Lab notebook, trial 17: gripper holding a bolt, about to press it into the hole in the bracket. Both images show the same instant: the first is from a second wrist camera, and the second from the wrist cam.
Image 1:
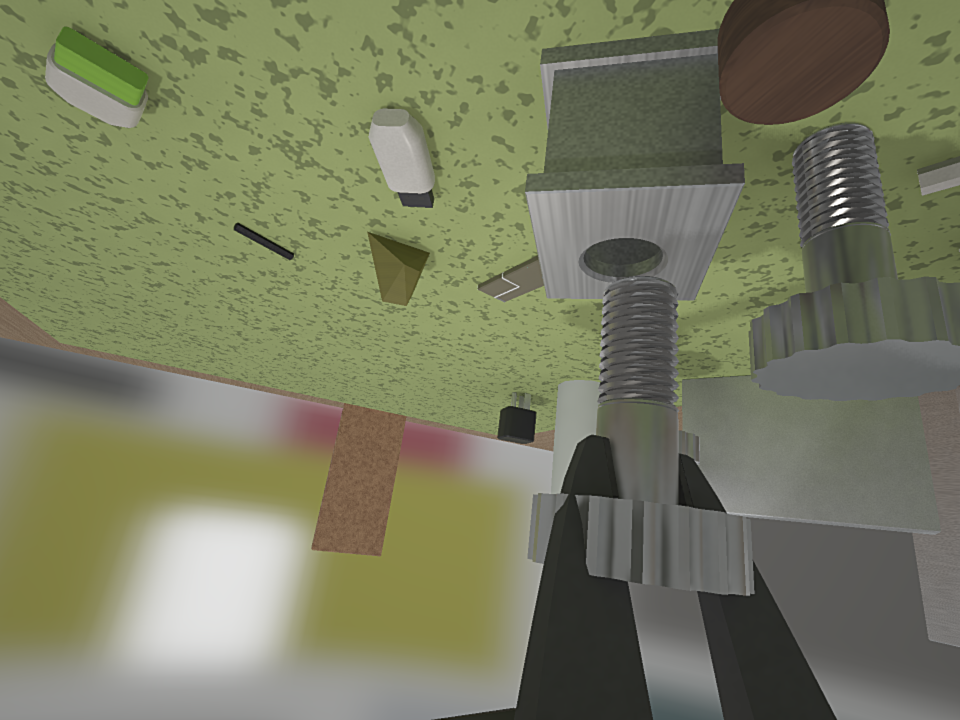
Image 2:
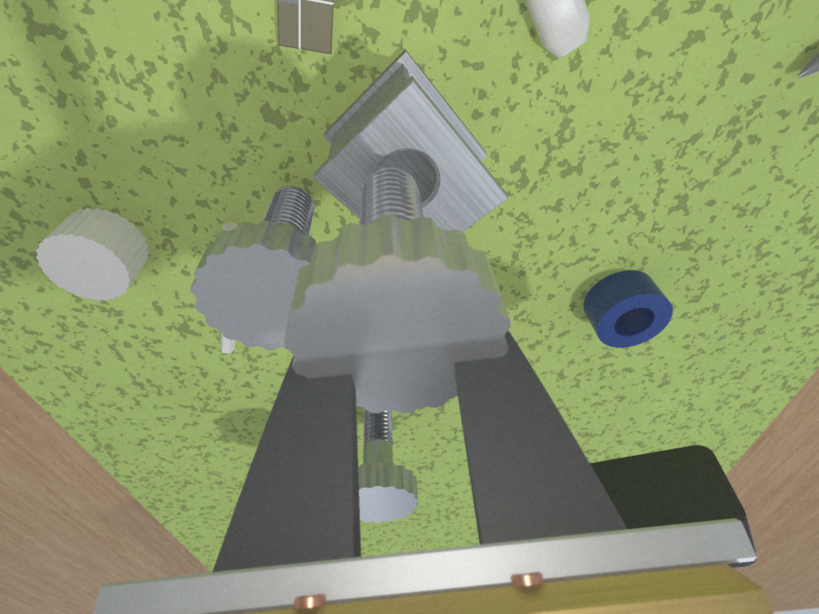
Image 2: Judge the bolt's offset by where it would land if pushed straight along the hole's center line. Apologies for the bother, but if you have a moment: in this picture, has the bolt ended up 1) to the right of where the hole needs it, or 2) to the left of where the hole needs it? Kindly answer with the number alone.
2
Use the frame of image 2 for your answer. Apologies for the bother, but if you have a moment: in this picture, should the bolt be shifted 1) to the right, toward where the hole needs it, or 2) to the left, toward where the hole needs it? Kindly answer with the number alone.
1
